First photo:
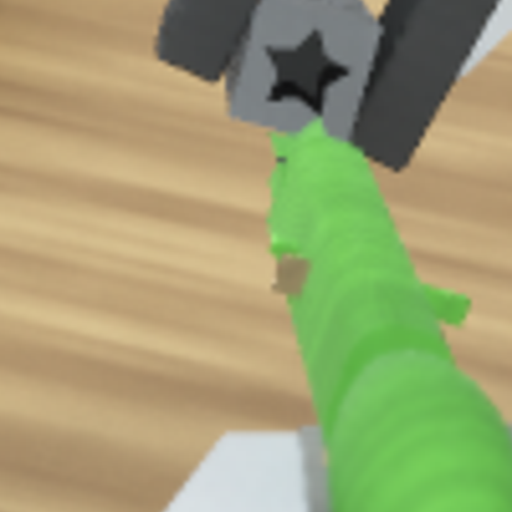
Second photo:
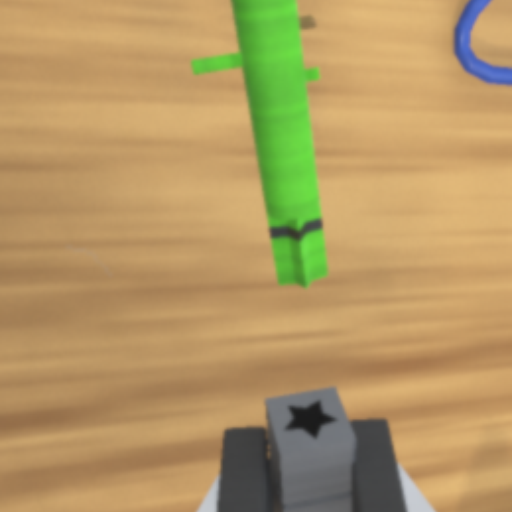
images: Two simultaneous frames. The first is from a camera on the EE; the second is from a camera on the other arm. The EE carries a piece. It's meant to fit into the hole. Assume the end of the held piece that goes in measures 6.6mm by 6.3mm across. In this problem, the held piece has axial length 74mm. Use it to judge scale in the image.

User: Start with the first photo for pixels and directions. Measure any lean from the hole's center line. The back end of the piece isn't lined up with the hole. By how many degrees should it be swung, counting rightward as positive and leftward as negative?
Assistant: -3°
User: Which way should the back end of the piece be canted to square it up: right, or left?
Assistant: It should be canted left.
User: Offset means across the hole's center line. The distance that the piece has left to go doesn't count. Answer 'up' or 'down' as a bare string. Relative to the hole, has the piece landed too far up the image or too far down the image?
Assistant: down
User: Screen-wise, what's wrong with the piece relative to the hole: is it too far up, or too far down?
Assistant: It's too far down on the screen.
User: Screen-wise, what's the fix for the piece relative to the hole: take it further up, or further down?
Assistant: Take it further up on the screen.
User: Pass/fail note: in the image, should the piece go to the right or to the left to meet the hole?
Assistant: To the right
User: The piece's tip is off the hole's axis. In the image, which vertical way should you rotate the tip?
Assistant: Down
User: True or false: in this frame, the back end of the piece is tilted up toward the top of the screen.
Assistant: False
